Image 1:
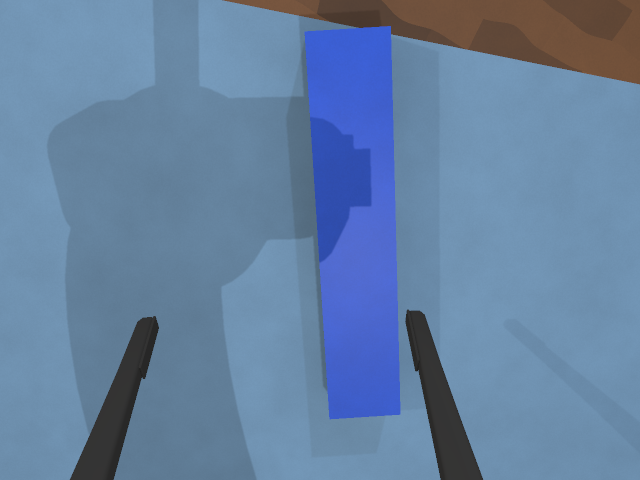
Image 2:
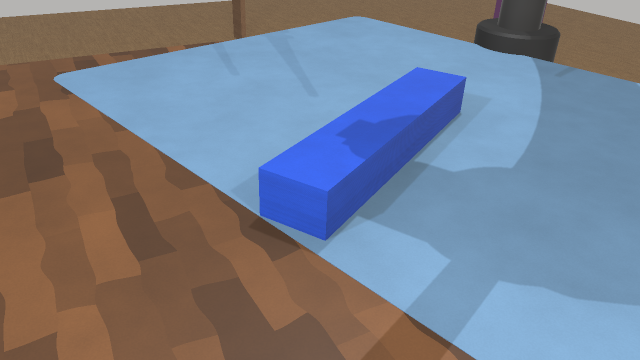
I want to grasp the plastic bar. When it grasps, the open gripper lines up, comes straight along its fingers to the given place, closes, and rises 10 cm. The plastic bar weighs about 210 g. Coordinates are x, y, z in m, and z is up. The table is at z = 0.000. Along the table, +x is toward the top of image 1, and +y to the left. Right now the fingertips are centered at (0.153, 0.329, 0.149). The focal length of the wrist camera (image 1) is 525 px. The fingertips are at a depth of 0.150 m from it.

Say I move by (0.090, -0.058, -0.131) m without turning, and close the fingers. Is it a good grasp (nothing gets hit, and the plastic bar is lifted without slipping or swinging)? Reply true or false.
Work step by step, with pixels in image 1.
Open fingertips: (337, 39) and (483, 36)
Their height above the table: 0.018 m
Way in: a finger hits the plastic bar at (338, 53).
Answer: false

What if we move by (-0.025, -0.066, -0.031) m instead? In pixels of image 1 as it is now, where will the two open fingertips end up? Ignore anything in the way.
(372, 350) and (570, 345)

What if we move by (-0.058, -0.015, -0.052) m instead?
(241, 401) and (414, 396)

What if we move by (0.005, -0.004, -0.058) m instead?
(209, 248) and (391, 244)

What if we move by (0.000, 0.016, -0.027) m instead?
(133, 289) and (345, 283)
